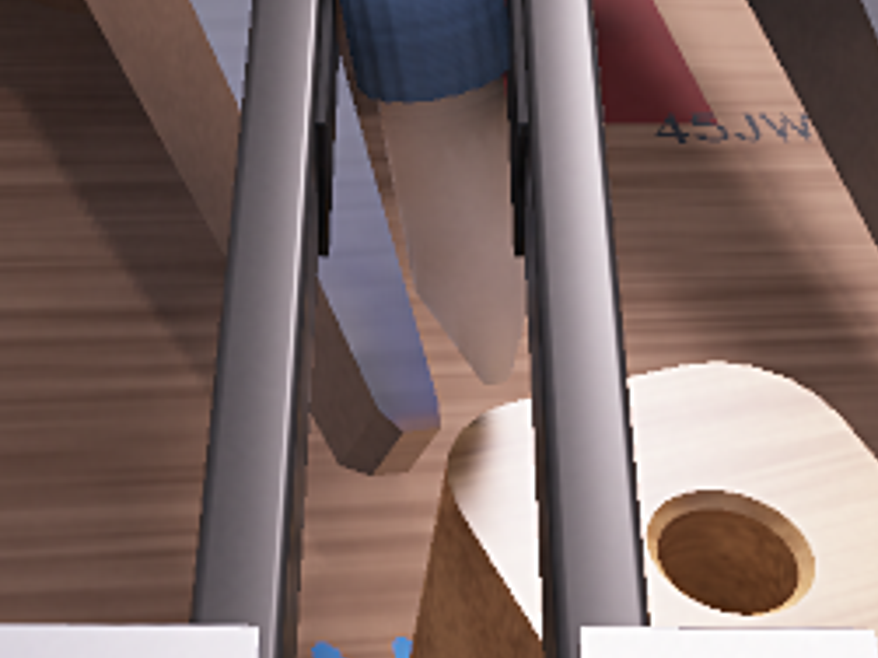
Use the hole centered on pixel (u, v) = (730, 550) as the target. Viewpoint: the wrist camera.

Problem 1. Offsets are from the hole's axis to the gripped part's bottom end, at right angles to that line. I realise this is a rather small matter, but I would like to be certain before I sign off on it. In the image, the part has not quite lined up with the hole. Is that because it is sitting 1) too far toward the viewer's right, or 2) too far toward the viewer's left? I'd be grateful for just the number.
2

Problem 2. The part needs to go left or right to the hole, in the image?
Right

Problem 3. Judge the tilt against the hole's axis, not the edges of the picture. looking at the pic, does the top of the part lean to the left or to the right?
left

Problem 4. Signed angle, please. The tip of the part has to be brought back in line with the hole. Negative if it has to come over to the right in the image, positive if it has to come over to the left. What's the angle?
20.8°

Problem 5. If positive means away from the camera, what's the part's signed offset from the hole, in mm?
+9.8 mm

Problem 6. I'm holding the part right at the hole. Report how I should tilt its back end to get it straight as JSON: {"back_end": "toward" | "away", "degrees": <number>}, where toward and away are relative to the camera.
{"back_end": "toward", "degrees": 8.8}
